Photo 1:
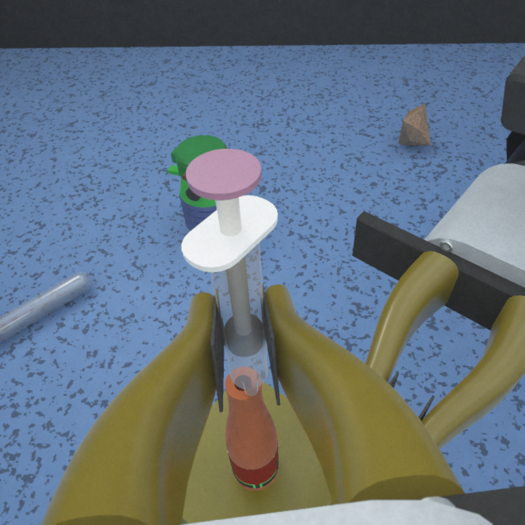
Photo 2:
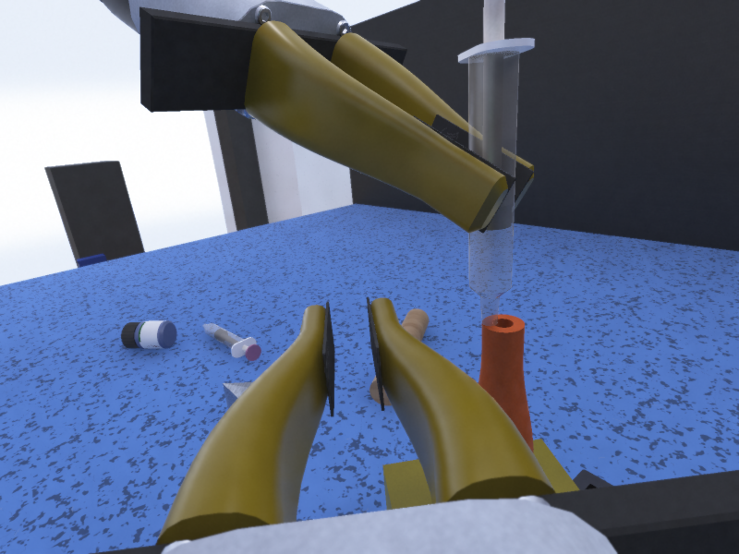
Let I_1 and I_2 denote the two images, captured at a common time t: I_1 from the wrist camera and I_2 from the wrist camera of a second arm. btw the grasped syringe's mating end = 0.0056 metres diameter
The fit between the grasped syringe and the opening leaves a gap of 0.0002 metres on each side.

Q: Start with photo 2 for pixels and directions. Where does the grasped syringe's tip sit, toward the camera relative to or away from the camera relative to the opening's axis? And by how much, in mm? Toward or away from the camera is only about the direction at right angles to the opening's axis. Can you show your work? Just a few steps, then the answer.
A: Photo 2: leading end at [489, 322], opening at [503, 323]
Photo 1: leading end at [251, 389], opening at [243, 382]
Let g be the gap along the axis, d the offset away from photo 2's camera, and s the offset to the right in photo 2
s ≈ -3.9 mm
In photo 2 it looks -0.1 mm out along the axis: 0.9 g + 0.44 d + 0.01 s = -0.1
In photo 1 it looks 2.4 mm across the axis (right is positive): -0.95 d - 0.32 s = 2.4
Solving: g = 0.5 mm, d = -1.2 mm
=> Toward, 1.2 mm
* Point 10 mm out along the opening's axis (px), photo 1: [240, 367]
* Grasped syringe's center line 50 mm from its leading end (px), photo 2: [492, 147]
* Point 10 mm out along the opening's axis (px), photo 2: [503, 292]
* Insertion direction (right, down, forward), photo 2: [0.08, 0.94, 0.34]
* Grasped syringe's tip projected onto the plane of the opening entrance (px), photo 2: [489, 324]
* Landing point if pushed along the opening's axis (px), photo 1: [251, 390]
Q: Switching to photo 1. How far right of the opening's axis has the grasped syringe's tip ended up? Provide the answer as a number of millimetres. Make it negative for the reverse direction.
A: 2.4
